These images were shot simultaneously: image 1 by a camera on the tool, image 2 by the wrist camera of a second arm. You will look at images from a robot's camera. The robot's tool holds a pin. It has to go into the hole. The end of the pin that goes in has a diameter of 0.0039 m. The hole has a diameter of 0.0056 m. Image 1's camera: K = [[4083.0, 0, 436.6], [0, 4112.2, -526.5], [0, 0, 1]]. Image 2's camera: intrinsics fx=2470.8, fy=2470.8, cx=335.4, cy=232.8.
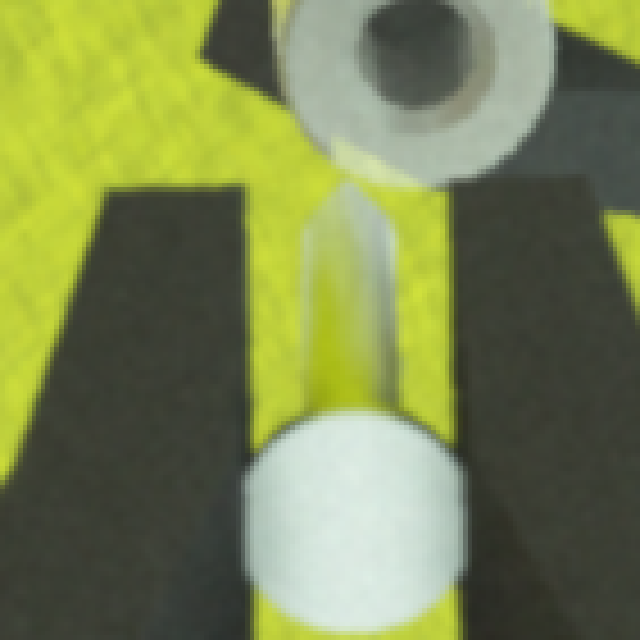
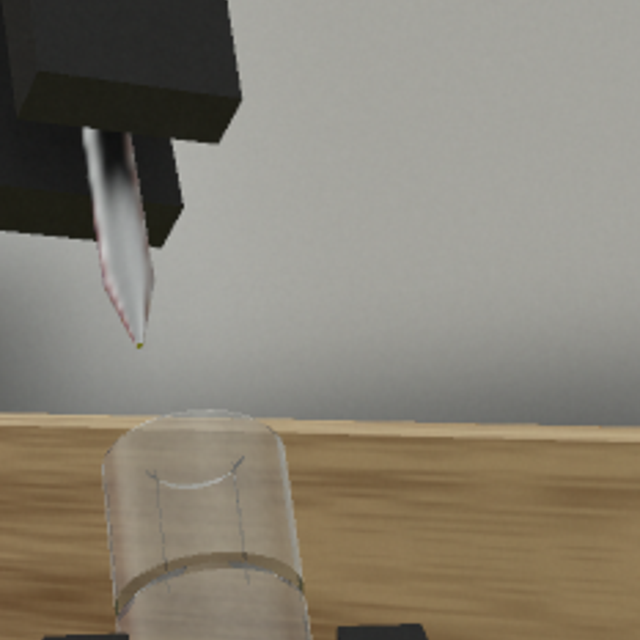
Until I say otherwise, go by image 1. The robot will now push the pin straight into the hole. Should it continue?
No. Swing the pin's tail end 2 degrees to the right, pivoting on its leading end. Move the pin 4 mm to the right and 1 mm nearer to the camera. Then push it straight in.

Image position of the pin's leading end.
[347, 187]

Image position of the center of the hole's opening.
[417, 58]

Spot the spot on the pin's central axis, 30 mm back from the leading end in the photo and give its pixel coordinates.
[354, 513]

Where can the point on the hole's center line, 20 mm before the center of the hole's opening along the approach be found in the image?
[444, 218]

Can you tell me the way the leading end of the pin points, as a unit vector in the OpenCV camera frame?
[-0.03, -0.23, 0.97]

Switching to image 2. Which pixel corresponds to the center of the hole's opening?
[193, 456]

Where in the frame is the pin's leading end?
[139, 345]

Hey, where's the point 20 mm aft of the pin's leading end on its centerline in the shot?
[106, 141]

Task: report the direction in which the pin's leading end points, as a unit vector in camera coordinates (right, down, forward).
[0.18, 0.78, -0.60]

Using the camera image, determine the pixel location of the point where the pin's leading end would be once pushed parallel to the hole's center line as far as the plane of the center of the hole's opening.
[153, 482]

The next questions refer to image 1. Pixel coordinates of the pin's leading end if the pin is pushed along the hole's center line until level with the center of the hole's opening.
[337, 95]
